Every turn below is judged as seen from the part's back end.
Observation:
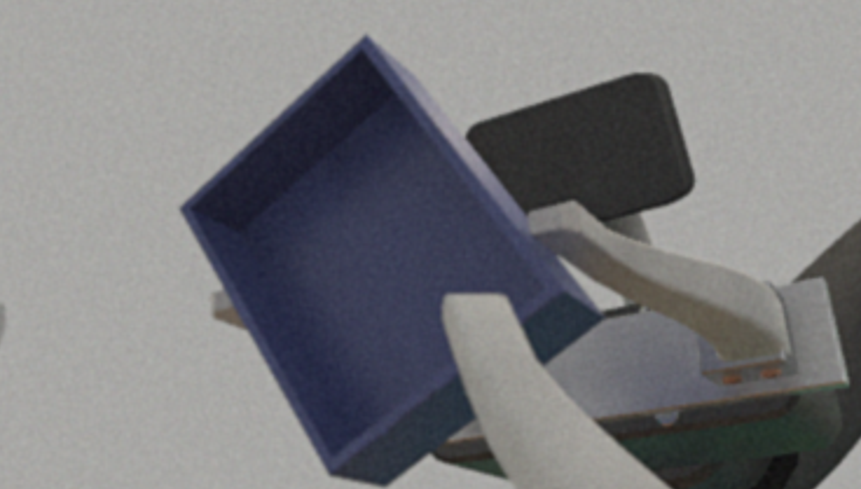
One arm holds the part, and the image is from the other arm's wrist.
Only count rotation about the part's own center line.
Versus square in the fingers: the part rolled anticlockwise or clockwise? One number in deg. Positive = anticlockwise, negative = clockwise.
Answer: -28
